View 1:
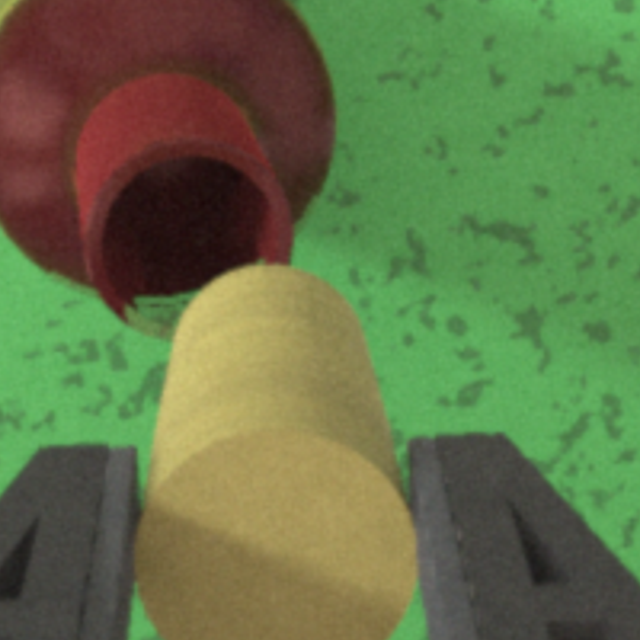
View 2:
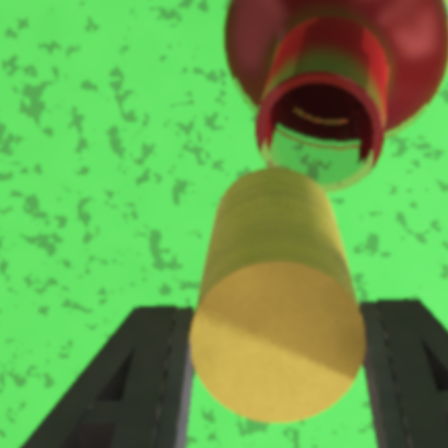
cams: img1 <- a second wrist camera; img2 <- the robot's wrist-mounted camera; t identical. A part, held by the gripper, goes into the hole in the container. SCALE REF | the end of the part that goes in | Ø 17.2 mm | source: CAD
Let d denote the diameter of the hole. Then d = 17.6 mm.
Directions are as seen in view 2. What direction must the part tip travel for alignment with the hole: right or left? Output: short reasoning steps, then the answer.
Tip at (274, 223), hole at (319, 133)
Gap along the axis ≈ 31.2 mm
Pushed straight in, it lands at (295, 132)
Its miss has a component of 23.0 px left
Scale that way ≈ 6.27 px/mm
Offset = 23.0 / 6.27 = 3.7 mm
Final answer: Right
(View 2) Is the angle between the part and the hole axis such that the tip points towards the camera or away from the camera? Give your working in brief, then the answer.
If it were straight, the part would be seen about 28° from end-on
It's seen about 23° from end-on
Its tail end leans 28 - 23 = 5° towards the camera, so its tip points away from the camera
Final answer: Away
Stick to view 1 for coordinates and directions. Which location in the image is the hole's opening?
(190, 242)
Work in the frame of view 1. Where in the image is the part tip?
(269, 356)
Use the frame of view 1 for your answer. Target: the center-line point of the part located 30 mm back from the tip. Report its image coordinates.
(275, 559)
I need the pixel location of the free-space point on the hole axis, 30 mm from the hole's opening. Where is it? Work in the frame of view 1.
(222, 352)
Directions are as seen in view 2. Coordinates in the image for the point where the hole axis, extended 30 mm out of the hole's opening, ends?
(303, 221)
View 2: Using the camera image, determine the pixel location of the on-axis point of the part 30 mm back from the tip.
(277, 341)
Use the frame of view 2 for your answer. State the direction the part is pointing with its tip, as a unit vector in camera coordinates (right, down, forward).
[0.00, -0.18, 0.98]
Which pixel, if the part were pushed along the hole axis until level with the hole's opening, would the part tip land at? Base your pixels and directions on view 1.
(227, 241)
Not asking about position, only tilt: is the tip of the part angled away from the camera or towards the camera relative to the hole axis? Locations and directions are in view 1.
Towards
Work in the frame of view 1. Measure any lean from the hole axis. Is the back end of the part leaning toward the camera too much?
No
